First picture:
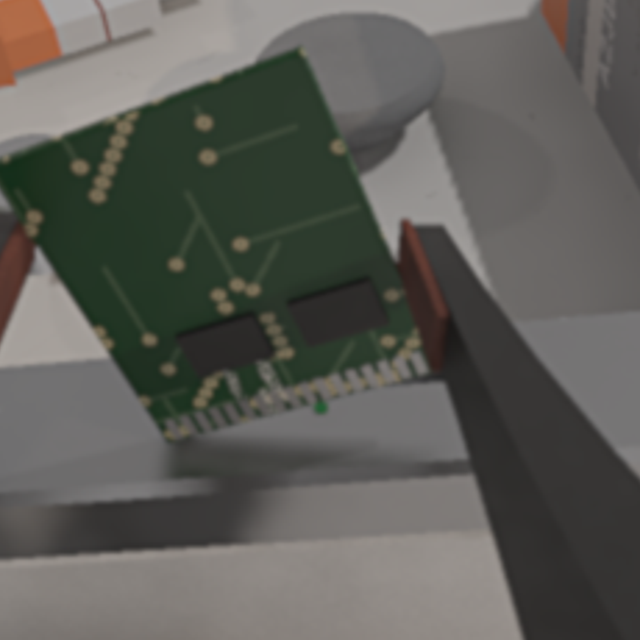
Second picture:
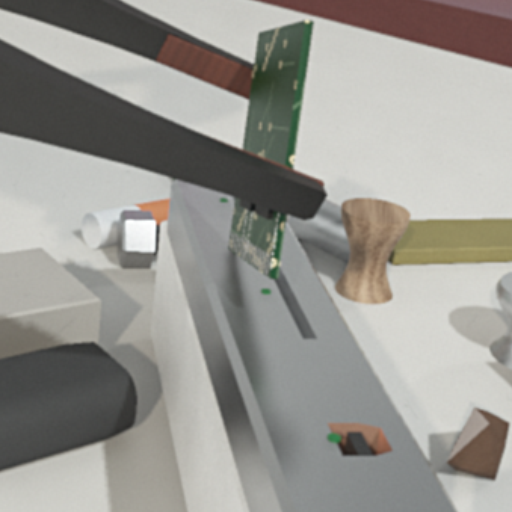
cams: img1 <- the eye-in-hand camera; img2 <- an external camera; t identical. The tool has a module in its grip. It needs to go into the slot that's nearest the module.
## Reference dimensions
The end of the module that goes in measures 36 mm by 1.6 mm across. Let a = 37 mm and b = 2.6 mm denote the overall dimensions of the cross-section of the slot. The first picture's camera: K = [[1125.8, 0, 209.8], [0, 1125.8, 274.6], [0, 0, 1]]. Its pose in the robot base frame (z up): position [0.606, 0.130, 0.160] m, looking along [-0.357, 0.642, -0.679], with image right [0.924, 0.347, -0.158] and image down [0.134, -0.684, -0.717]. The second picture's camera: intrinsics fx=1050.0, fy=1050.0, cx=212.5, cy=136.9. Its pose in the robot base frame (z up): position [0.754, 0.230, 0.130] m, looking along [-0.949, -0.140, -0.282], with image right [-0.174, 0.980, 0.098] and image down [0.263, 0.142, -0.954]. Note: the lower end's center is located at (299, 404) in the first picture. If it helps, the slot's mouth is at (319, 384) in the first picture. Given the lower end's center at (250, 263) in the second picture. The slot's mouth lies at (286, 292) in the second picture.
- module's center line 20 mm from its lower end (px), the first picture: (235, 289)
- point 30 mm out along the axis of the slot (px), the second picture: (306, 143)
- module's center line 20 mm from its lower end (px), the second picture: (265, 159)
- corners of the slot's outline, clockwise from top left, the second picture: (261, 254), (273, 254), (317, 339), (302, 338)
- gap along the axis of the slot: 4.8 mm
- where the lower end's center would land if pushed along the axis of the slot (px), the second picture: (247, 286)
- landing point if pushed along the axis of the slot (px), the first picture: (303, 428)
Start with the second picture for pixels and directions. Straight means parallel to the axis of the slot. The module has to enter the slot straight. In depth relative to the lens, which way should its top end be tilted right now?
Toward the lens
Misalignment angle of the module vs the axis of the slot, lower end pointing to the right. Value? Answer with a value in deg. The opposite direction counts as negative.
-0.9
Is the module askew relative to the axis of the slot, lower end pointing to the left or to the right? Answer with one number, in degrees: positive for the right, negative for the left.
-0.9
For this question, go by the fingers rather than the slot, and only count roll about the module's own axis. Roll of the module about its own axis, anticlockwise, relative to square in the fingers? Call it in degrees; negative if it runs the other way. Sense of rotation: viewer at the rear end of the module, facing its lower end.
-2.0
